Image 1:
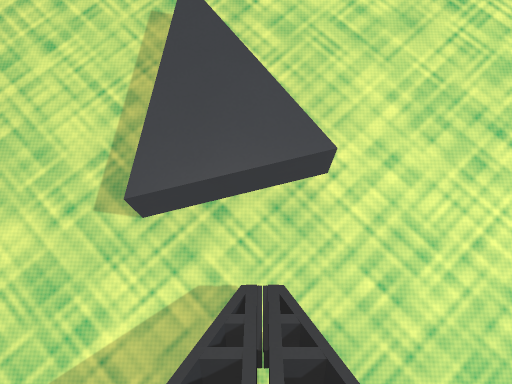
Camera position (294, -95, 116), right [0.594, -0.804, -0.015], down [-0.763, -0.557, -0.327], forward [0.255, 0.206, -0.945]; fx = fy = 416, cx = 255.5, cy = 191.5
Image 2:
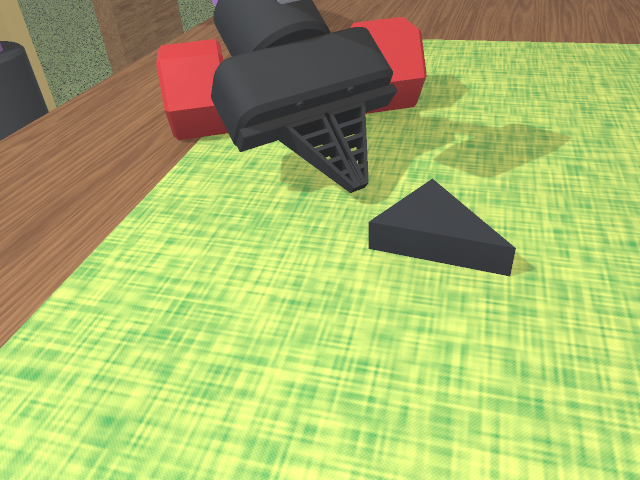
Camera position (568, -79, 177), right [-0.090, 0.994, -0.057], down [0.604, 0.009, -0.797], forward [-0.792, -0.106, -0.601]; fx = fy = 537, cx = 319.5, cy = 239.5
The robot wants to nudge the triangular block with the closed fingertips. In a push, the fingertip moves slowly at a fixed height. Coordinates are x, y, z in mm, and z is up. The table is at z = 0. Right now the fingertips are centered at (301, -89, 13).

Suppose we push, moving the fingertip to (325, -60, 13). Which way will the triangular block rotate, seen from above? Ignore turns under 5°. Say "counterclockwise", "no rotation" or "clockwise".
no rotation

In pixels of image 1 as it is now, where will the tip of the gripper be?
(230, 156)

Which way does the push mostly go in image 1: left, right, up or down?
up
